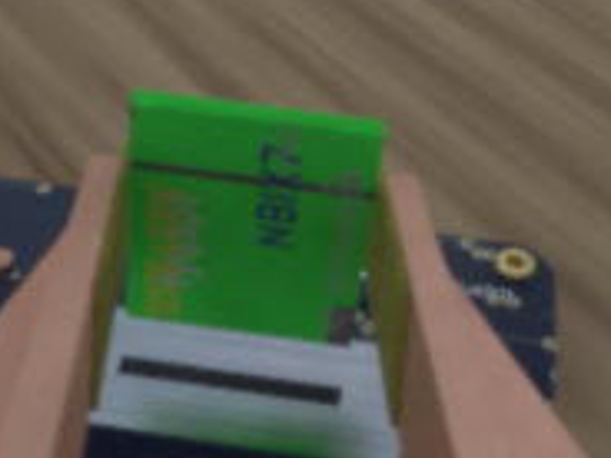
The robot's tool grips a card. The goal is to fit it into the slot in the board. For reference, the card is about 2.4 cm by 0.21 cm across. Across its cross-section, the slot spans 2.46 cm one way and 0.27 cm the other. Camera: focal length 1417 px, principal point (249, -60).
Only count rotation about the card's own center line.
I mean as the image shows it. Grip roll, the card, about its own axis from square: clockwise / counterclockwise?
clockwise
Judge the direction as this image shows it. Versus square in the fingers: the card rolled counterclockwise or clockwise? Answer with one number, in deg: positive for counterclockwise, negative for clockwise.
-5
